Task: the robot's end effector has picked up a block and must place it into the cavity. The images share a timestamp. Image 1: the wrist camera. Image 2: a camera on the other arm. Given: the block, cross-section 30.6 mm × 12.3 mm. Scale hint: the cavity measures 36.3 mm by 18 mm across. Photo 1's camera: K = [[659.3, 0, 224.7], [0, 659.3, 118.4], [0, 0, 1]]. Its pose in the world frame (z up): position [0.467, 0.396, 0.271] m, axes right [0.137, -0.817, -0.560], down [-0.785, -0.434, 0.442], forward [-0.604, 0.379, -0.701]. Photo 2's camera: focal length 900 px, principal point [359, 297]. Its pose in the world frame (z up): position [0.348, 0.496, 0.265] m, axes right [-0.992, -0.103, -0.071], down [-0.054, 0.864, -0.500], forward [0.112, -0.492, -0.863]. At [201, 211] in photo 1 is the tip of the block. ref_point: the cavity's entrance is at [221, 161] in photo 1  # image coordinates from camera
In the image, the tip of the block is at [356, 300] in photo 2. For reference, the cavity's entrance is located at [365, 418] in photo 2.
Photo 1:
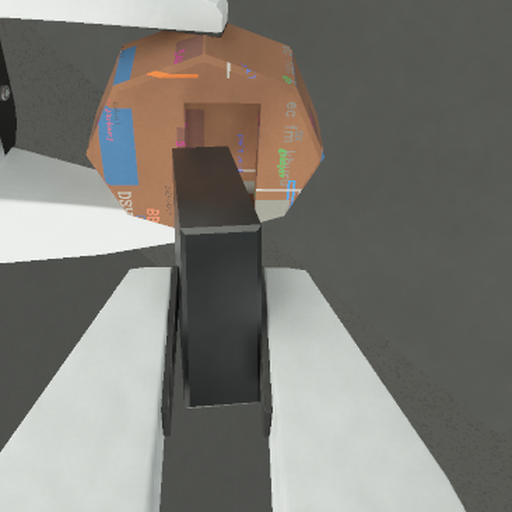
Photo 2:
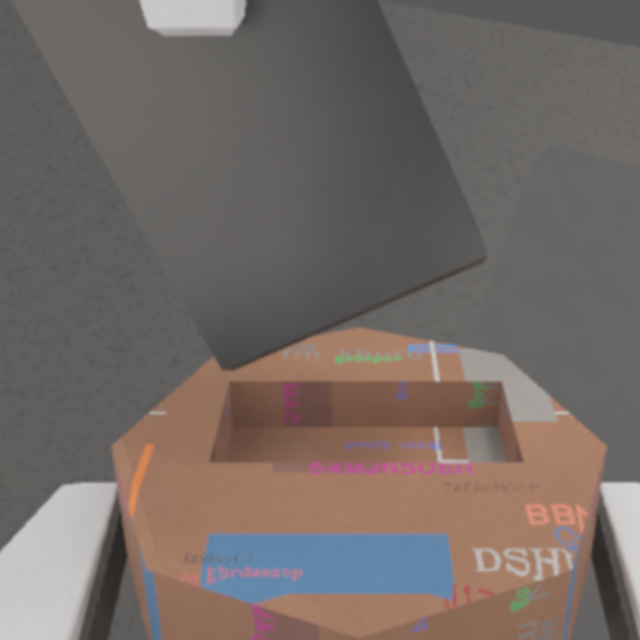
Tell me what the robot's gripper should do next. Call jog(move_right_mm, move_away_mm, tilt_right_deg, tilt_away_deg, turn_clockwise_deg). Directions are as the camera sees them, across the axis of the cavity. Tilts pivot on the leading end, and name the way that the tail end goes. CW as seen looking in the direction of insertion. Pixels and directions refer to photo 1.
jog(4.6, 1.1, -5, 25, 0)

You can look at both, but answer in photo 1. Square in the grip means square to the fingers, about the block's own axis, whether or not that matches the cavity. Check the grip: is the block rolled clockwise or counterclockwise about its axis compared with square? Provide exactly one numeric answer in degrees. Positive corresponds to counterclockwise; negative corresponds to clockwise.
1
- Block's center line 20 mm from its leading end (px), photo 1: [208, 247]
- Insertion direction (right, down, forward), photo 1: [0.00, -0.61, 0.79]
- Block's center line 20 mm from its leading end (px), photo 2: [273, 136]
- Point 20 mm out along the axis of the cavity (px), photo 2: [366, 271]
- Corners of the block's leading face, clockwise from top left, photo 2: [246, 332], [473, 233], [483, 262], [232, 371]
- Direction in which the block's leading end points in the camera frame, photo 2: [0.43, 0.85, 0.30]
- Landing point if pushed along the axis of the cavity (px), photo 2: [356, 440]
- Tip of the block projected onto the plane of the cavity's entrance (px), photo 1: [203, 157]
